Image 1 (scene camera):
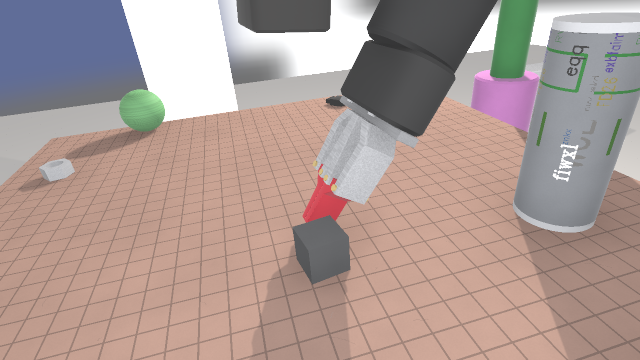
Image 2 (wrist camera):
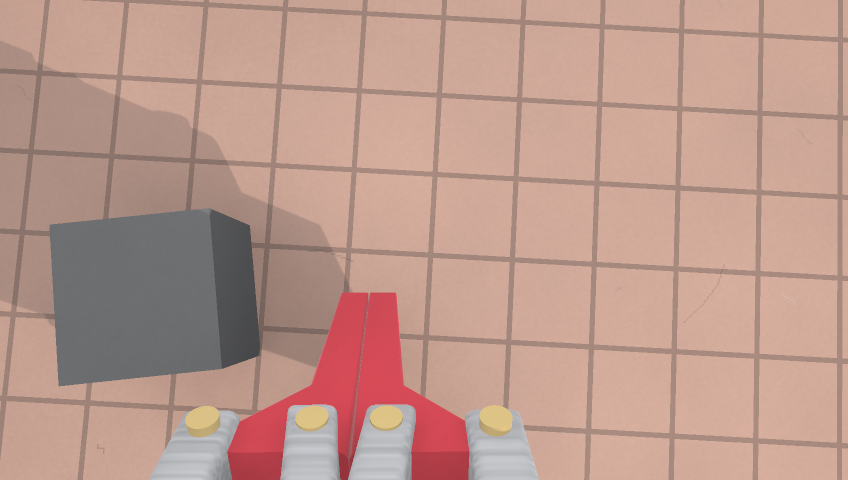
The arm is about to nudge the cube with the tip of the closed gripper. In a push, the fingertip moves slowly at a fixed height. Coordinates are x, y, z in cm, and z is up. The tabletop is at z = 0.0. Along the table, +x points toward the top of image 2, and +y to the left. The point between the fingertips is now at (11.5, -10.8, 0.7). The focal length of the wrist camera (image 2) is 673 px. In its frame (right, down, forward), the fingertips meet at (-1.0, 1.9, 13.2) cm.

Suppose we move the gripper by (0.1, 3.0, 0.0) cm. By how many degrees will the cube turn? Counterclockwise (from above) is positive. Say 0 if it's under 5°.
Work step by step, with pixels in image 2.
The push goes from (370, 338) to (216, 333).
In image 2, it goes mostly left.
The center of mass is at (165, 296). Projected to the push's height, it's at (178, 296).
The push's line passes below the center of mass.
Pushing left, below the center of mass, turns it clockwise.
Answer: -30
